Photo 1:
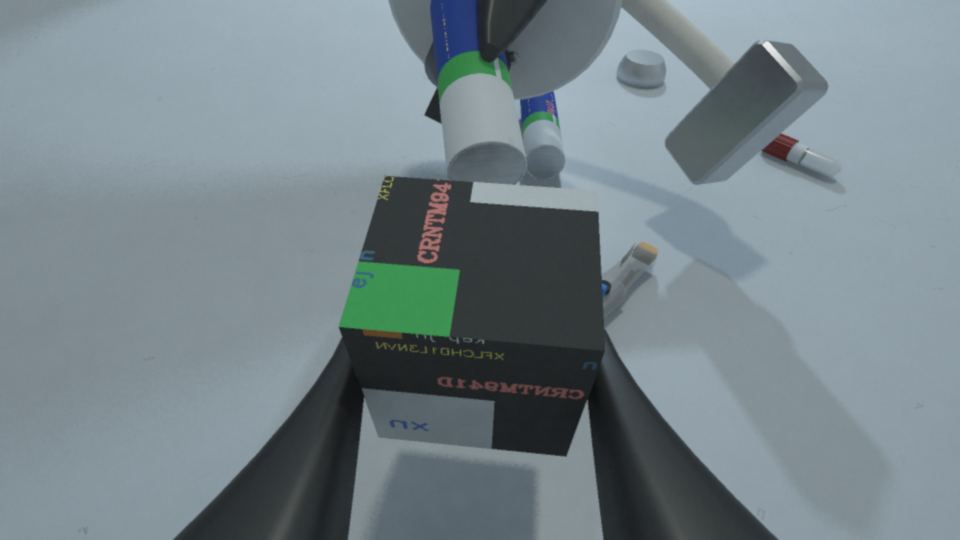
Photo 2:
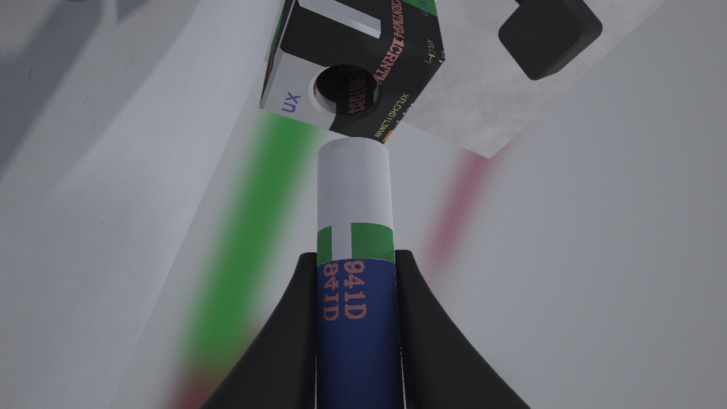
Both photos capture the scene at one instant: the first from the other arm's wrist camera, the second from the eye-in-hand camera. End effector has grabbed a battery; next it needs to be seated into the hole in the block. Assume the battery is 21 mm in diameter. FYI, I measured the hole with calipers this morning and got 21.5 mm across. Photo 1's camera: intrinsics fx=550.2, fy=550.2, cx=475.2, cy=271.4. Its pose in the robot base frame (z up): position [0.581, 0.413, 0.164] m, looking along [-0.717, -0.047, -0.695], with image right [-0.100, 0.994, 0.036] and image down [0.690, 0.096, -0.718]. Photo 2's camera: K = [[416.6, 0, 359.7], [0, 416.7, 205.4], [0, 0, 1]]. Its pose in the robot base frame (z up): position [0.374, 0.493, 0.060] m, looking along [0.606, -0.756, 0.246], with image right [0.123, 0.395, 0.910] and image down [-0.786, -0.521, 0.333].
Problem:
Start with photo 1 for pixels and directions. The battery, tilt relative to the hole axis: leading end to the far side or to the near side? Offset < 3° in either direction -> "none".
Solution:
Far side

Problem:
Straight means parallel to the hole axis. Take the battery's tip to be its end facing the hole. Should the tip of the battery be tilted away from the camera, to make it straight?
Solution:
No

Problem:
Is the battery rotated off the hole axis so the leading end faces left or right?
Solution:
Right

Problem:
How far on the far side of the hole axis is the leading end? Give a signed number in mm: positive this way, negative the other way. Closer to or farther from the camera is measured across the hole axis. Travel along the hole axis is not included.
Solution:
-3
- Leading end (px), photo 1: x=487, y=171
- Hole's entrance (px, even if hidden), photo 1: x=477, y=250
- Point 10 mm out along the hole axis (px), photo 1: x=481, y=219
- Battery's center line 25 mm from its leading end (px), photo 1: x=476, y=104
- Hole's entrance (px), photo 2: x=345, y=94
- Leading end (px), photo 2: x=353, y=153
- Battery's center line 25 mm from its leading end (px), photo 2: x=355, y=234
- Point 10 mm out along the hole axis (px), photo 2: x=345, y=115
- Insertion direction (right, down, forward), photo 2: [0.00, -0.82, 0.57]
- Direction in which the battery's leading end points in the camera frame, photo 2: [-0.03, -0.94, 0.35]
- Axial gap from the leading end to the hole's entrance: 25 mm
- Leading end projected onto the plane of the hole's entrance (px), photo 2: x=353, y=97
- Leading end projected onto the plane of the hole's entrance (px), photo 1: x=477, y=242

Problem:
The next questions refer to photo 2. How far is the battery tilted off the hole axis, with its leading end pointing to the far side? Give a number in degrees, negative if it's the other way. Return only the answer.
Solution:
-14
